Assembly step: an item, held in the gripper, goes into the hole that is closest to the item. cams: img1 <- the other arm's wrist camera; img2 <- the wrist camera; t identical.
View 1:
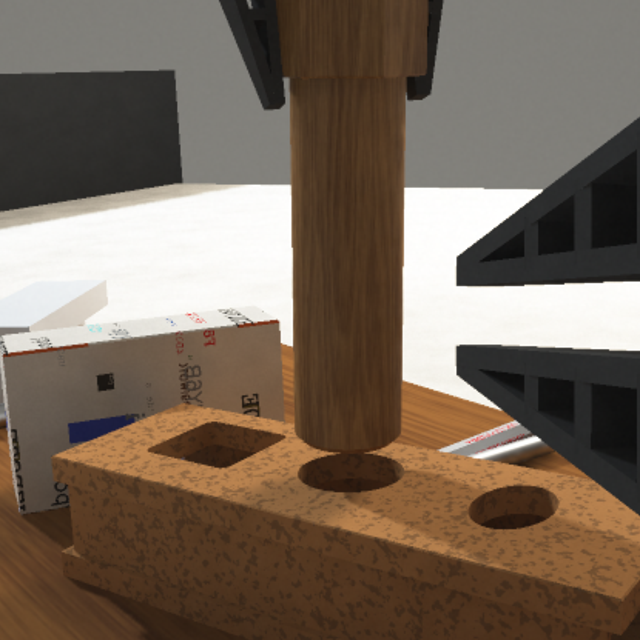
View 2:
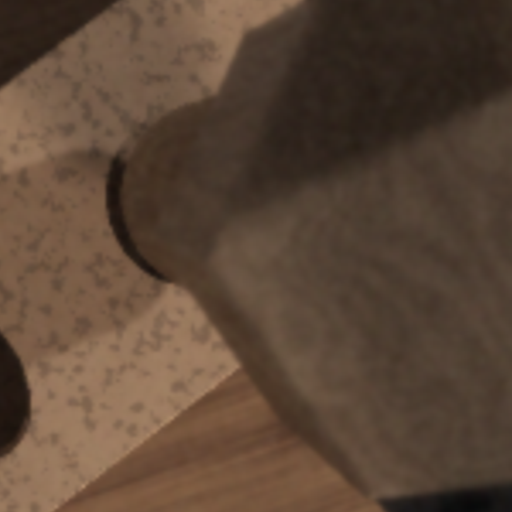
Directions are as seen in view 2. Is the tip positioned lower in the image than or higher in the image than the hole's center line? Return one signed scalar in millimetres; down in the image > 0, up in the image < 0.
-0.1

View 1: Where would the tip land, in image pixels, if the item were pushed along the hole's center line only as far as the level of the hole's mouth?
(349, 470)

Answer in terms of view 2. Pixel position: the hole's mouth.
(196, 196)

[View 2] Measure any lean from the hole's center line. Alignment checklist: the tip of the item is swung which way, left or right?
right

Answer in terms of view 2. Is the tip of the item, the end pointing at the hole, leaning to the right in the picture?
Yes

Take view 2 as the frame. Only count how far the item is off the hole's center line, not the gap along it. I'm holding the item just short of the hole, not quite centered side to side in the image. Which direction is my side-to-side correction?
Leftward.

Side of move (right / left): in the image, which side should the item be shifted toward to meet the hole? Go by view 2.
Left

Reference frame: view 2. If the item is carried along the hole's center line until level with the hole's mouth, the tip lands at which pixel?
(203, 195)

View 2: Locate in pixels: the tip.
(215, 195)

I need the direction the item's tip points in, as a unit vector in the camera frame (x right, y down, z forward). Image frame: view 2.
[-0.06, -0.03, 1.00]

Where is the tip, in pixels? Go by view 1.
(347, 435)

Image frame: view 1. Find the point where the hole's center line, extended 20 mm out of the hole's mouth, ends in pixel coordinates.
(348, 398)

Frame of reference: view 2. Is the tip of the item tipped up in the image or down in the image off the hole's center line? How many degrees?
1 deg up

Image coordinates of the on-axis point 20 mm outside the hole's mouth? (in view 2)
(222, 196)

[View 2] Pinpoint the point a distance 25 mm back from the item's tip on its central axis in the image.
(243, 199)

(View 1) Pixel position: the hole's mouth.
(350, 471)

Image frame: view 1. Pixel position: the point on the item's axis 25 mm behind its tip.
(347, 343)

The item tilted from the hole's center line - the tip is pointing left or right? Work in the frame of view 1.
left

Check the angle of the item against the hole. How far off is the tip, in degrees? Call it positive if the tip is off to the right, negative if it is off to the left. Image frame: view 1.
-2°
